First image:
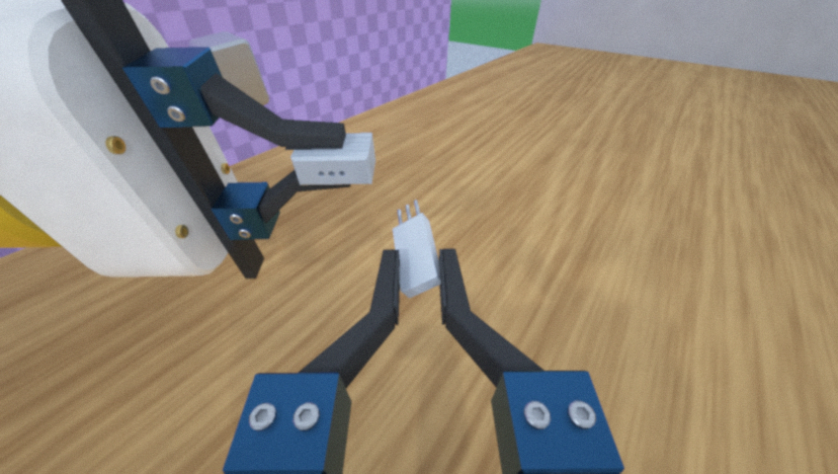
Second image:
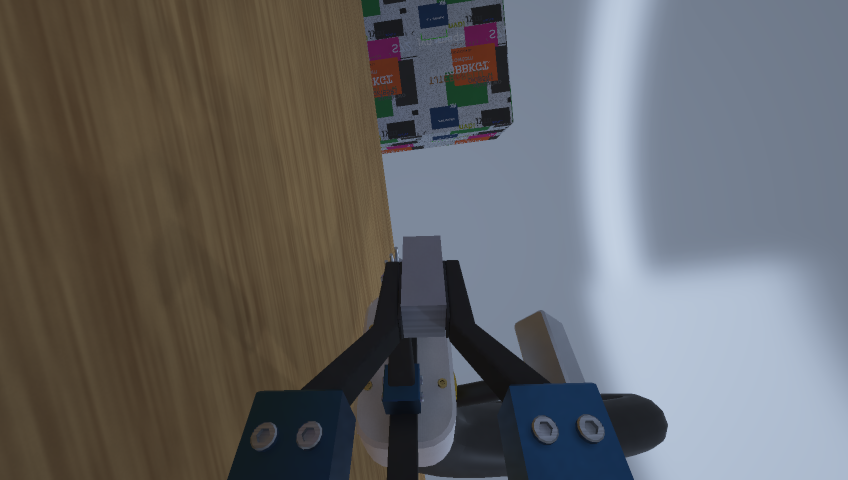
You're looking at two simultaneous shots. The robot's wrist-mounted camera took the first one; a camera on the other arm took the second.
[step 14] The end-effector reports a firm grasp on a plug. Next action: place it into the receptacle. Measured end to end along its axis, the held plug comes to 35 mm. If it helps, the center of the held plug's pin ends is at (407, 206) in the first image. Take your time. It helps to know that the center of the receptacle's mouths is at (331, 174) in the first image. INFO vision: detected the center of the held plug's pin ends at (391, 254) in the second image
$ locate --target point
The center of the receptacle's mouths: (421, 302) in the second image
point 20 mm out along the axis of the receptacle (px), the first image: (319, 213)
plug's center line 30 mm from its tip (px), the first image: (419, 273)
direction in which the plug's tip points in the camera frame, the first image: [-0.14, -0.72, 0.68]
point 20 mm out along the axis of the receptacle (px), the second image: (422, 336)
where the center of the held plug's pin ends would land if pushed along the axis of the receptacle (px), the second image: (390, 246)
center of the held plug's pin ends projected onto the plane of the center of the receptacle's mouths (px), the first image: (407, 198)
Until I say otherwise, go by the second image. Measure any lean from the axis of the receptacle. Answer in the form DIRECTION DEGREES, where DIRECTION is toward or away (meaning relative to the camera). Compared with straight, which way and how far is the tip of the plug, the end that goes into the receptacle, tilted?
toward 8.0
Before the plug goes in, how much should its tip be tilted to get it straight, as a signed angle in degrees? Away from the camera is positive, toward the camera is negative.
+8.0°
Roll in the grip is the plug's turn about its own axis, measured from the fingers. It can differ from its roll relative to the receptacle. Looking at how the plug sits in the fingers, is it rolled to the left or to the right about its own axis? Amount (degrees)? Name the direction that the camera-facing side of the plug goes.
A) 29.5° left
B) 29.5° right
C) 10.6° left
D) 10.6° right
A
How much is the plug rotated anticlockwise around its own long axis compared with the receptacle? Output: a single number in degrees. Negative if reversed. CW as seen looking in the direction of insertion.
29.5
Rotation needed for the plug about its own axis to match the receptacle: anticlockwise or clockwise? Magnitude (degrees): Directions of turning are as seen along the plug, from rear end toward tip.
clockwise, 29.5°
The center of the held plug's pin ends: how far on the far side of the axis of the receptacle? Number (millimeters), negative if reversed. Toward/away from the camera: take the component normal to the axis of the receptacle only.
26.0
